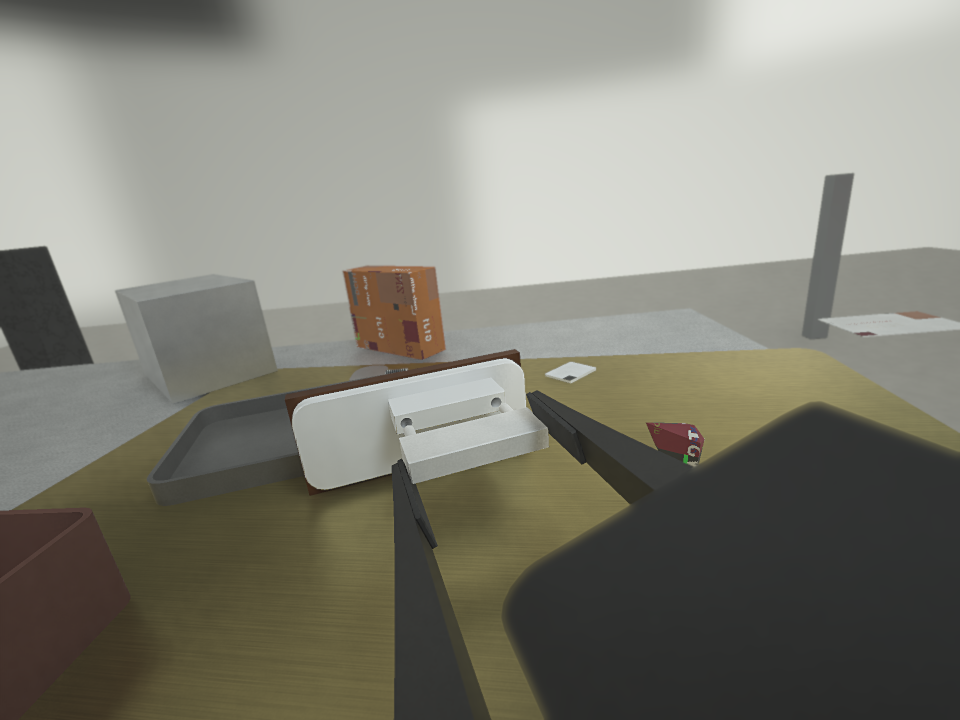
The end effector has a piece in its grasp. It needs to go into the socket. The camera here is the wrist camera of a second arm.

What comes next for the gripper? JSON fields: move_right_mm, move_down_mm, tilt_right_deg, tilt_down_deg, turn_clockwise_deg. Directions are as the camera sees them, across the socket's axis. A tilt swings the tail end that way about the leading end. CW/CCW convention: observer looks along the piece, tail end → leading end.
{"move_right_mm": 1.1, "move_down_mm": 2.6, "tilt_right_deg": 0, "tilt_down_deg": 0, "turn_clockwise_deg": 0}

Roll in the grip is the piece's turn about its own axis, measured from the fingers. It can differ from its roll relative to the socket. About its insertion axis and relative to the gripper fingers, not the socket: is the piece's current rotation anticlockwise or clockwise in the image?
clockwise
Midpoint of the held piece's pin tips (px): [457, 418]
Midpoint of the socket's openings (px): [452, 412]
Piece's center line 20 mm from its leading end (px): [471, 438]
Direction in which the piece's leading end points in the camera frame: [-0.32, -0.29, 0.90]
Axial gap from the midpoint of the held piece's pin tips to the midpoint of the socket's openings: 11.9 mm
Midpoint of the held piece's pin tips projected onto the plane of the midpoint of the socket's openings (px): [450, 407]
